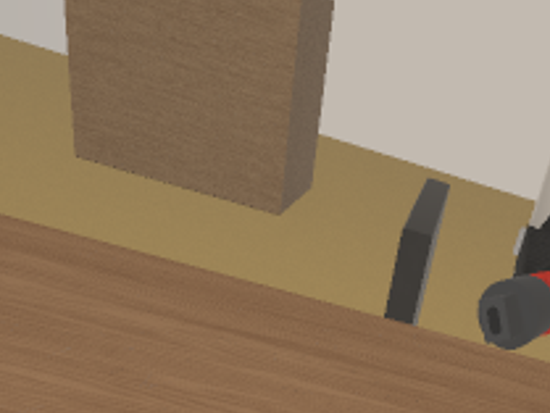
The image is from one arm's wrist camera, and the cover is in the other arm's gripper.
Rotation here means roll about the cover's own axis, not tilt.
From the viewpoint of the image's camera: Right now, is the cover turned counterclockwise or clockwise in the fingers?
Counterclockwise

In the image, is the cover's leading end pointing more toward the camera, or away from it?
Toward
